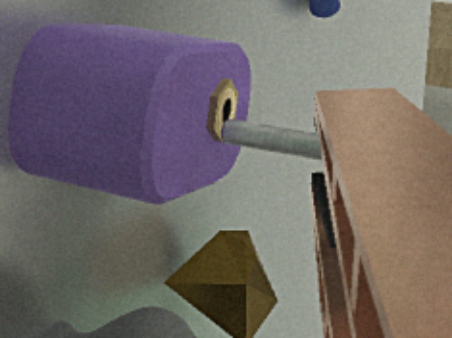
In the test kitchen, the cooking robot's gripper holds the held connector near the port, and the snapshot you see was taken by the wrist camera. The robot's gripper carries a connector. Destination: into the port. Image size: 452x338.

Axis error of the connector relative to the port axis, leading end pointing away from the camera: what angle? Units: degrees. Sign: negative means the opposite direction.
0

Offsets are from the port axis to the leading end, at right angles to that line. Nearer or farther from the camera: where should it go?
farther

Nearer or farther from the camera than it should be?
nearer

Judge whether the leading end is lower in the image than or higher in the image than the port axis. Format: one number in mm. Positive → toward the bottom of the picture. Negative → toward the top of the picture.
3.2

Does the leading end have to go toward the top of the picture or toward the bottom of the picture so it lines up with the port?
up

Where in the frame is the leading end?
(224, 130)

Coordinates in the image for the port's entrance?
(226, 110)

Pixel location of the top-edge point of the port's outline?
(229, 97)

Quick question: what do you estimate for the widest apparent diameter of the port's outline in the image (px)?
26

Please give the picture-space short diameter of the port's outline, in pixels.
9

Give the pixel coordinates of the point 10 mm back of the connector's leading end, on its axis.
(284, 140)

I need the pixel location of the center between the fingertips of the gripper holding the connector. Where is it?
(350, 146)

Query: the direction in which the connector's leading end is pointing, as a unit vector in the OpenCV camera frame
[-0.90, -0.14, 0.42]

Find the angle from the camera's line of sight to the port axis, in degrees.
70

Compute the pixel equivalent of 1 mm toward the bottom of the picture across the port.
6.1

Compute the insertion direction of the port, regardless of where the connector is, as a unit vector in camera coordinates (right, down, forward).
[-0.89, -0.16, 0.42]

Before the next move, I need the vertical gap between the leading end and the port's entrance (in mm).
2.2

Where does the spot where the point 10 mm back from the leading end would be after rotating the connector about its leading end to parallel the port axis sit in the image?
(284, 142)

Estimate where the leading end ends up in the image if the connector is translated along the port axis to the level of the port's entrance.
(211, 127)
